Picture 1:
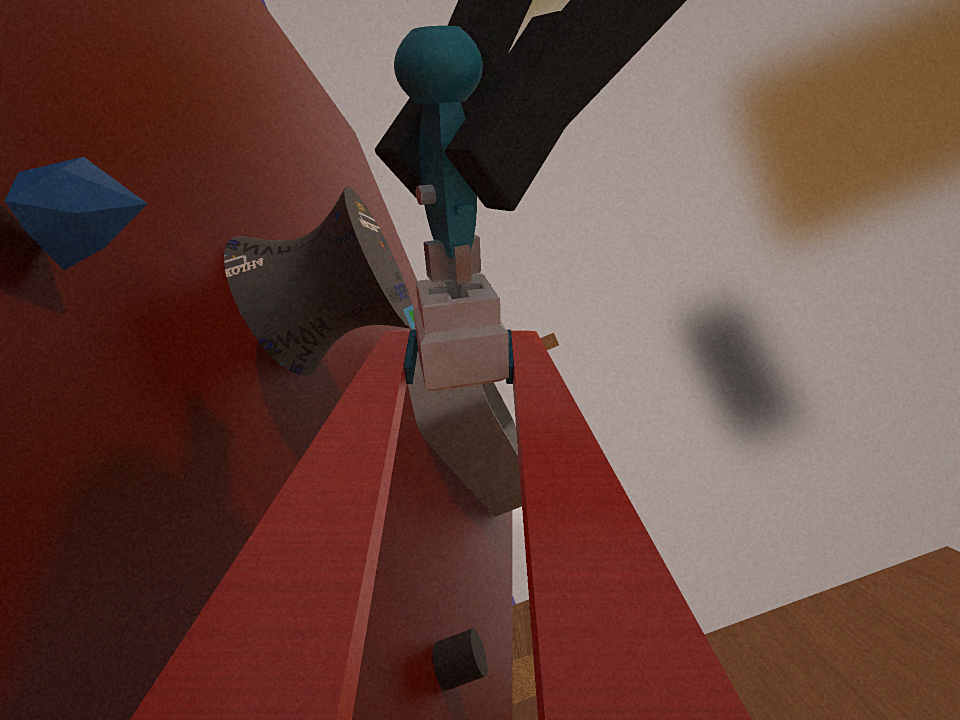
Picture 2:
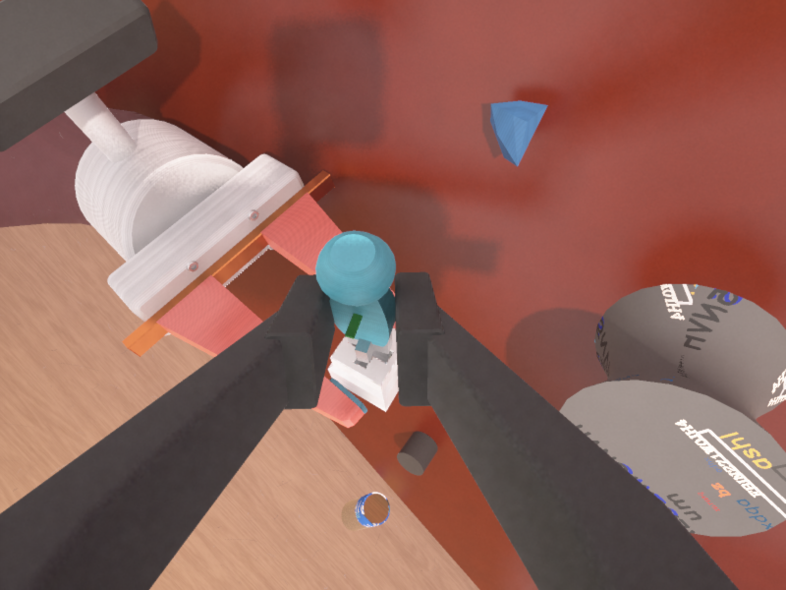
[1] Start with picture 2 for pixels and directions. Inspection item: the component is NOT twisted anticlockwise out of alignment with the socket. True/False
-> False

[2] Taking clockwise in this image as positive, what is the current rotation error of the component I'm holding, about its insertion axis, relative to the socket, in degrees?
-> -13°

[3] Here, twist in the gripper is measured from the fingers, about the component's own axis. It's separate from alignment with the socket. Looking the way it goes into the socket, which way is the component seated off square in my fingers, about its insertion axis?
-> Clockwise

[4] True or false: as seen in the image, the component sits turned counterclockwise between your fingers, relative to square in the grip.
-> False

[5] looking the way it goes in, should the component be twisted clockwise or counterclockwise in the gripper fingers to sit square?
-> counterclockwise
